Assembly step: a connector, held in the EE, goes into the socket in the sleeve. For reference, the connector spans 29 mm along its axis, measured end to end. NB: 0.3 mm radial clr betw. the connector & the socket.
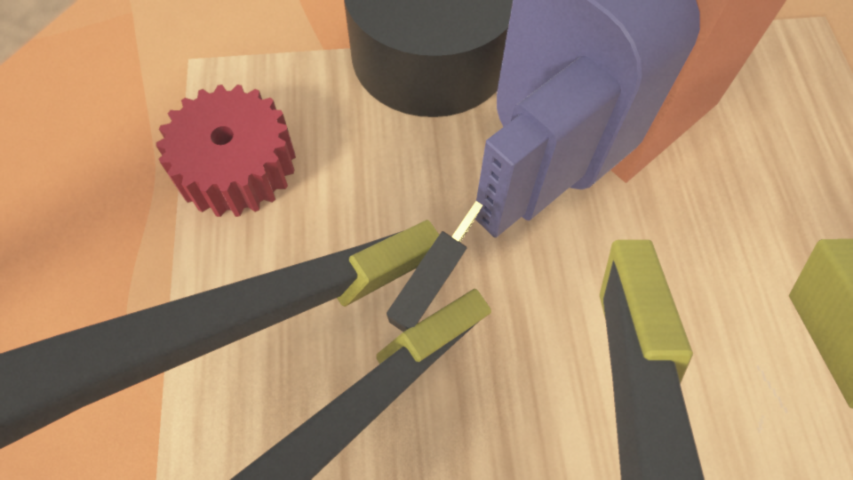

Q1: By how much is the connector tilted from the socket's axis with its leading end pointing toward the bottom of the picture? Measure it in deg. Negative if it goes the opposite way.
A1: -17

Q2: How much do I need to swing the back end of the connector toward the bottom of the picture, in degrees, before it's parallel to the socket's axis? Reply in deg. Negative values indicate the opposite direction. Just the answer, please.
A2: -17

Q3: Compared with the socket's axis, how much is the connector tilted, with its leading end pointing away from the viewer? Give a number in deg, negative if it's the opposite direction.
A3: -7

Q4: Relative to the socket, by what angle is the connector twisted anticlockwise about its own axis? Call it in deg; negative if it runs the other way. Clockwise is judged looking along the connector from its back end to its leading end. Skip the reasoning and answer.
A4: -12

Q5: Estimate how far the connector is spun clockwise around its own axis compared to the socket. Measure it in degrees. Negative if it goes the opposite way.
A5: +12

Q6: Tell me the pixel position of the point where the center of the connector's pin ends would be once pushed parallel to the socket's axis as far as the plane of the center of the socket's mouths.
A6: [488, 203]

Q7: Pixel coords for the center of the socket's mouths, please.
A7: [490, 194]

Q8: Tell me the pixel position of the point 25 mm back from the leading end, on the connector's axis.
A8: [409, 309]

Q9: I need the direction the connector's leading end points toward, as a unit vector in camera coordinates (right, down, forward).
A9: [0.56, -0.81, 0.17]

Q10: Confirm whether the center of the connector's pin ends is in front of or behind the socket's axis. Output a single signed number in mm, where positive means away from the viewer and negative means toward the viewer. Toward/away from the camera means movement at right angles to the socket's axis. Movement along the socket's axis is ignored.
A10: +3.7

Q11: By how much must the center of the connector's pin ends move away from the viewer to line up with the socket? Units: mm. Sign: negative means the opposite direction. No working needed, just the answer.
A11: -3.7

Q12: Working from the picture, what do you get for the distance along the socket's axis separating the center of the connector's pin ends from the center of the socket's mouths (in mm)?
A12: 5.3 mm
